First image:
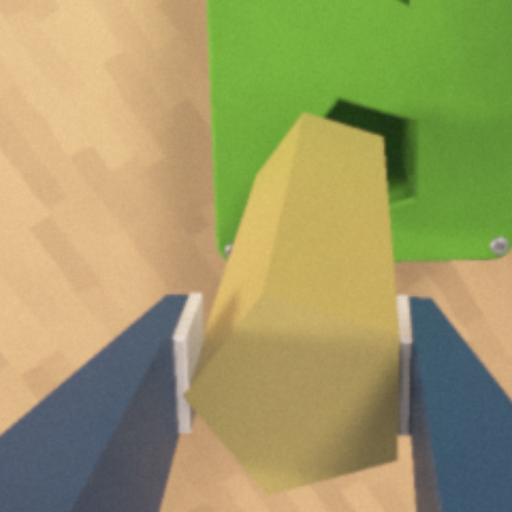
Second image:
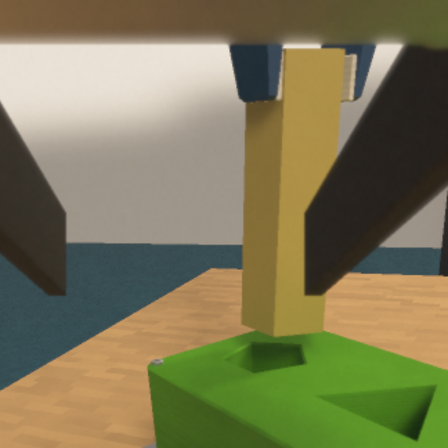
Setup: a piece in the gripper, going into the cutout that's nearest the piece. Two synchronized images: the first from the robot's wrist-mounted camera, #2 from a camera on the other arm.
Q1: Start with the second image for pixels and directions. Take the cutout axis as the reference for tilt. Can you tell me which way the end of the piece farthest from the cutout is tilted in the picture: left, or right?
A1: Right
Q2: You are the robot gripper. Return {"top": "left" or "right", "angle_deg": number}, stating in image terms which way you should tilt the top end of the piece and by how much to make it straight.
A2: {"top": "left", "angle_deg": 3}
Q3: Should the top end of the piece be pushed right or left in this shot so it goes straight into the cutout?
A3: Left.
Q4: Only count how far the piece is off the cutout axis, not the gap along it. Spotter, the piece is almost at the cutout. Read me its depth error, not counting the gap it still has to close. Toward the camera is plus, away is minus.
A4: -6 mm
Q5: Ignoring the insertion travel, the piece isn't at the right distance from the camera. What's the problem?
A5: It's too far from the camera.
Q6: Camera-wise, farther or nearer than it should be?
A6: Farther
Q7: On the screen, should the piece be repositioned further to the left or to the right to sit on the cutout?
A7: It should be repositioned further to the left.
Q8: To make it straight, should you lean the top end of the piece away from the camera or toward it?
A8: toward
